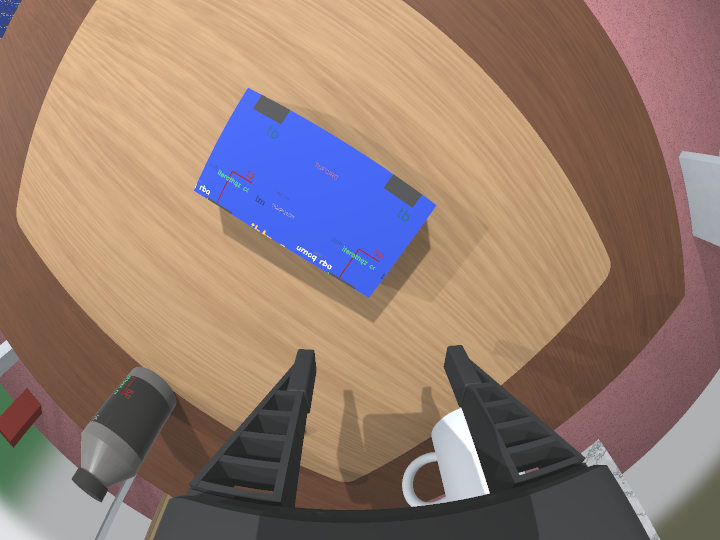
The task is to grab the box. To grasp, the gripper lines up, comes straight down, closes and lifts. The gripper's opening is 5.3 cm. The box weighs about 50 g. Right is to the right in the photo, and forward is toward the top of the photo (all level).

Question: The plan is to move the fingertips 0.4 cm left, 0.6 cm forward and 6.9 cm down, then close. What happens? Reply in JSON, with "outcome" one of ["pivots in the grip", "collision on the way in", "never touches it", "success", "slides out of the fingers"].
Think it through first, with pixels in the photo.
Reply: Open fingertips: (322, 279) and (409, 278)
Their height above the table: 1.1 cm
Way in: clear.
The fingers overlap it by 1.7 cm from their tips.
They meet a corner or a slope.
That's too steep for friction to hold.
Answer: {"outcome": "slides out of the fingers"}

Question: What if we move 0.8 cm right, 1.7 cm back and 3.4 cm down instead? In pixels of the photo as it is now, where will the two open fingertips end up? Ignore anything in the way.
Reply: (339, 345) and (437, 342)

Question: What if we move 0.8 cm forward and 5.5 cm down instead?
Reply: (325, 287) and (419, 286)
